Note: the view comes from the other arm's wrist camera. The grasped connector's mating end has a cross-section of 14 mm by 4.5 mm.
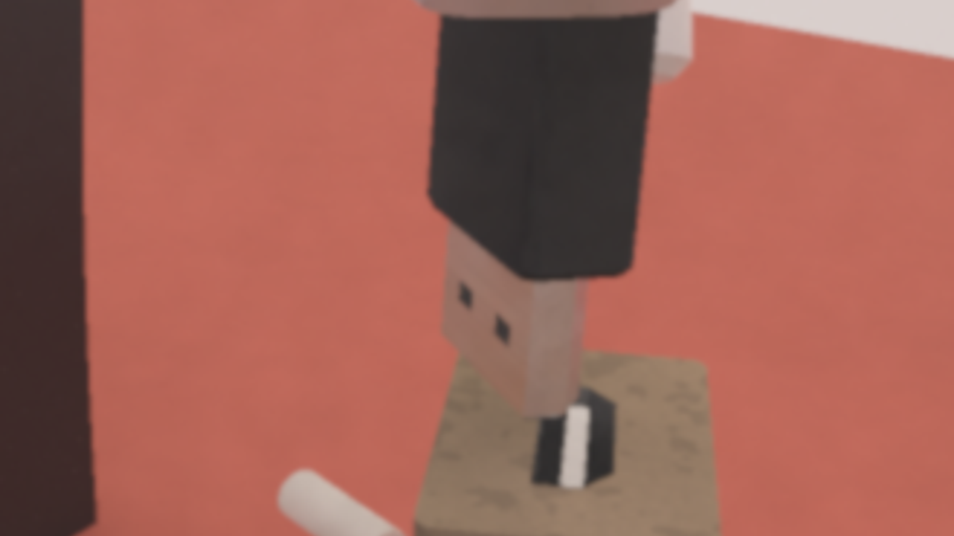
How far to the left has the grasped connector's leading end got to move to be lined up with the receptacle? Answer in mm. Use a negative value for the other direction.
-4.4

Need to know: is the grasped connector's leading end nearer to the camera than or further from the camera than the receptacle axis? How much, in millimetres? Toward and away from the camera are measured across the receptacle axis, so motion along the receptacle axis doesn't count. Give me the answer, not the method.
nearer, 0.2 mm

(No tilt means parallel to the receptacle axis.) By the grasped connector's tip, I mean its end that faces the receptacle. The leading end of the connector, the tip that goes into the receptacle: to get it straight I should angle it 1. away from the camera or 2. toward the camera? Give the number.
1

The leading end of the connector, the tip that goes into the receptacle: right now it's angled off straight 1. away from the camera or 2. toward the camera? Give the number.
2

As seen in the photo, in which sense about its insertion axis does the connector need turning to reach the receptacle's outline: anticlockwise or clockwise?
clockwise

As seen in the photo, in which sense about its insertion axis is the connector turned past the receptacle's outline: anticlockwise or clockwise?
anticlockwise

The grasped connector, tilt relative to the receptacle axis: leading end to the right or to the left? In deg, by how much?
0 degrees
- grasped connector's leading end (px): [512, 374]
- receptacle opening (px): [576, 433]
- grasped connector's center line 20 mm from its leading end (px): [538, 61]
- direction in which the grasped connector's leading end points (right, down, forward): [-0.10, 0.98, 0.19]
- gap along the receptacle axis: 3.9 mm
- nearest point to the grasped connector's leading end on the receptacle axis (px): [581, 379]
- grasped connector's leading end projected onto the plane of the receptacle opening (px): [508, 429]
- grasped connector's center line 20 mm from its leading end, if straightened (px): [537, 64]
